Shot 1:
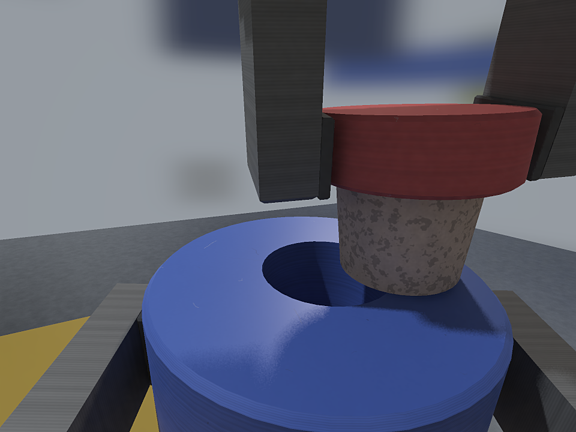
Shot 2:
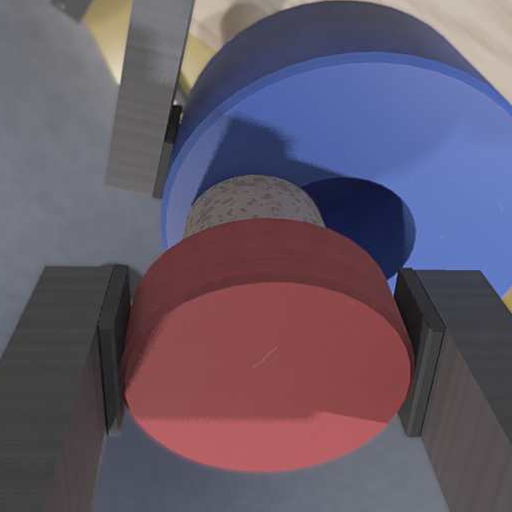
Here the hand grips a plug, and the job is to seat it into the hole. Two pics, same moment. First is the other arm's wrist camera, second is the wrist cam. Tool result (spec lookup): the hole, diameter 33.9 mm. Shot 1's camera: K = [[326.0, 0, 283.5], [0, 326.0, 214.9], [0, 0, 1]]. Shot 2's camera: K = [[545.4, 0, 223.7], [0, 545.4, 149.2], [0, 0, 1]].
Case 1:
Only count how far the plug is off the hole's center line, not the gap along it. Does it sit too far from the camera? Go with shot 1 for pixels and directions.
Yes.

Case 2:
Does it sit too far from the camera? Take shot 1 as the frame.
Yes.

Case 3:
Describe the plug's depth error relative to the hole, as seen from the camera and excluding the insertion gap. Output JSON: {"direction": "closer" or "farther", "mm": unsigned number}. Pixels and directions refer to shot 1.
{"direction": "farther", "mm": 7.0}

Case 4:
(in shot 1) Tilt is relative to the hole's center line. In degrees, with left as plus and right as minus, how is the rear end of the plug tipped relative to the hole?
+2.4°

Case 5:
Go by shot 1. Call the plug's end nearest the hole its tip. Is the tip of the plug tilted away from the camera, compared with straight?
Yes

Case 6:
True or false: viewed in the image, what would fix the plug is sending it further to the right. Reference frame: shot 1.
False

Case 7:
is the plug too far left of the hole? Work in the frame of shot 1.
no
